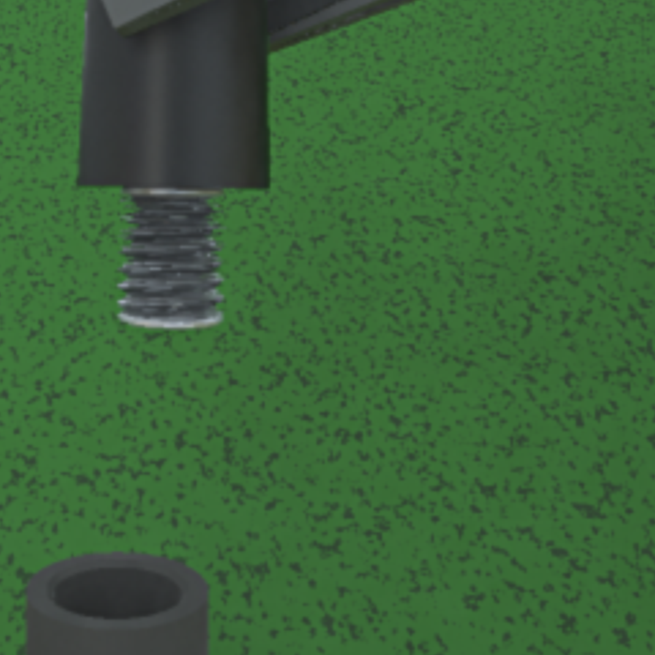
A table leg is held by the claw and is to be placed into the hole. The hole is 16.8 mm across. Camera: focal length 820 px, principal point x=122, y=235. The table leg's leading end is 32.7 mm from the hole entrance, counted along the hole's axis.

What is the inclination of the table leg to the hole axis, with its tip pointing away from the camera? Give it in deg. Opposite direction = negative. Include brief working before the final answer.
If it were straight, the table leg would be seen about 84° from end-on
It's seen about 81° from end-on
Its back end leans 84 - 81 = 3° nearer to the camera, so its tip points further from the camera
Answer: 3
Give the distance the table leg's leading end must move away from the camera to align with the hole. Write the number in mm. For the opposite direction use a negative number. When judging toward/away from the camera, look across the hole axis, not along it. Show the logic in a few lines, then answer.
Tip at x=170, y=321, hole at x=117, y=586
Gap along the axis ≈ 32.7 mm
Pushed straight in, it lands at x=170, y=543
Its miss has a component of 43.8 px further from the camera
Scale that way ≈ 2.84 px/mm
Offset = 43.8 / 2.84 = 15.4 mm
Answer: -15.4
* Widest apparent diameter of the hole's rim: 129 px
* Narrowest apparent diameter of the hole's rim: 55 px
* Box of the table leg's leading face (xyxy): [121, 314, 219, 329]
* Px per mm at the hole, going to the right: 7.7
